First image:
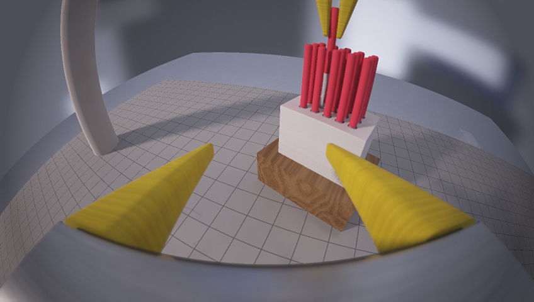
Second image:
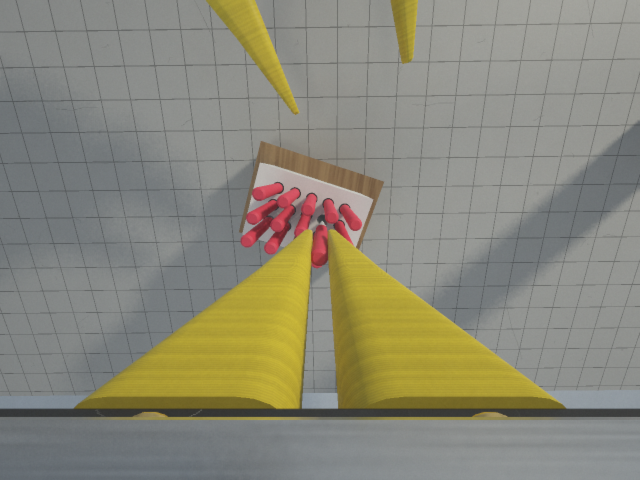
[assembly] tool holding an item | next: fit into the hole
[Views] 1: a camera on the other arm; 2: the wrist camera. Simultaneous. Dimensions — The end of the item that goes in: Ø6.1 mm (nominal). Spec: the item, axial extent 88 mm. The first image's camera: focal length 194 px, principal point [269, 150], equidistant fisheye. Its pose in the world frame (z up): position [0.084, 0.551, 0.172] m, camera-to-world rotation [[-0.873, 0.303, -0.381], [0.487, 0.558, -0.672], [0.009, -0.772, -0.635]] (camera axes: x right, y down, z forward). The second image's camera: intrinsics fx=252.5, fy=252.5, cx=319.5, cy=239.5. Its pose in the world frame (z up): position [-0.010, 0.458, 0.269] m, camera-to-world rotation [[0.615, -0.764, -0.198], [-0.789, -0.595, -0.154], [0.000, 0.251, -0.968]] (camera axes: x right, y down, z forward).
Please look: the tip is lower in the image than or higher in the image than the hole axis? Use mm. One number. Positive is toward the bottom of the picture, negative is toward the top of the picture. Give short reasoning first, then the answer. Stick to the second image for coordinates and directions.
Tip at [322, 221], hole at [322, 220]
Gap along the axis ≈ 1.1 mm
Pushed straight in, it lands at [322, 221]
Its miss has a component of 1.1 px toward the bottom of the picture
Scale that way ≈ 1.41 px/mm
Offset = 1.1 / 1.41 = 0.8 mm
So: 0.8

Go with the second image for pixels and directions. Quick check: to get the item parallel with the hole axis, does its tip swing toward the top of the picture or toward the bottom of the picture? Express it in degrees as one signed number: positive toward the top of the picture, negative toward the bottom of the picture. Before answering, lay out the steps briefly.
Tip at [322, 221]
50 mm back along its center line: [320, 236]
If it were straight, that would be at [323, 239]
The difference has a component of 3.1 px toward the top of the picture
At about 1.93 px/mm, that's 3.1 / 1.93 = 1.6 mm
Its back end leans asin(1.6 / 50) = 2° that way, so its tip points toward the bottom of the picture
So: 2
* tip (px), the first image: [321, 105]
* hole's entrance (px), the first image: [321, 106]
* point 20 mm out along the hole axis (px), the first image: [324, 86]
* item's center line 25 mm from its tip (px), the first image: [326, 80]
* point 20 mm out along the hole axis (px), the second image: [323, 225]
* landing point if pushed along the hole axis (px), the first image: [321, 106]
